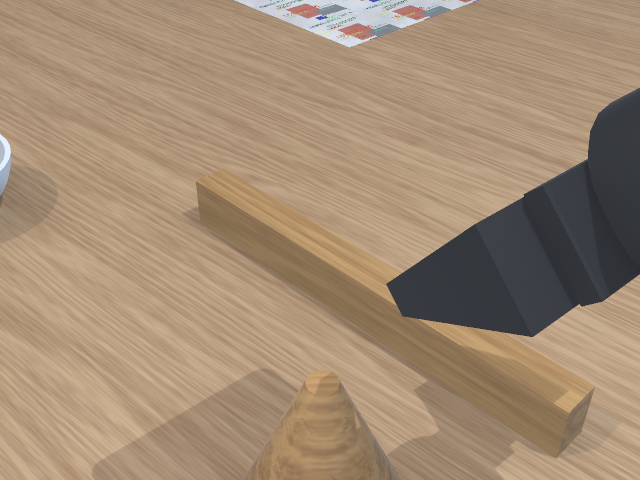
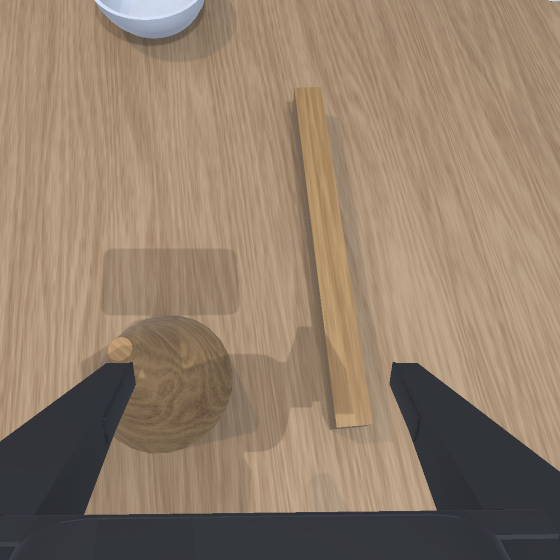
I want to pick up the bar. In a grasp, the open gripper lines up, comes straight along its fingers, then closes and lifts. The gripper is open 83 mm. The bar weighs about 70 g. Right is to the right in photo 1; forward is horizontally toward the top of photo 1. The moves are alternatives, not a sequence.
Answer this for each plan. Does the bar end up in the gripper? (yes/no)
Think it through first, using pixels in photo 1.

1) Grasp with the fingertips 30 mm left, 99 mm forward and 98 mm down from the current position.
Open fingertips: (305, 316) and (436, 243)
Their height above the table: 24 mm
Way in: clear.
The fingers overlap it by 9 mm from their tips.
Width at the pads: 19 mm
Once gripped, the pads press on it about 5° from head-on.
Weight: about 70 g
Center of mass: (360, 288)
The pads can hold that.
Answer: yes

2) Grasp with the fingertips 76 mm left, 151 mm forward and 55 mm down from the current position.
Open fingertips: (206, 169) and (342, 115)
Their height above the table: 67 mm
Way in: clear.
Between the pads: nothing. They close 52 mm short of it.
Answer: no

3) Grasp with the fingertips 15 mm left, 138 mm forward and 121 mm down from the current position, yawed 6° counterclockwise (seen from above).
Open fingertips: (345, 300) and (446, 230)
Their height above the table: 1 mm
Way in: a finger hits the bar at (397, 289).
Answer: no
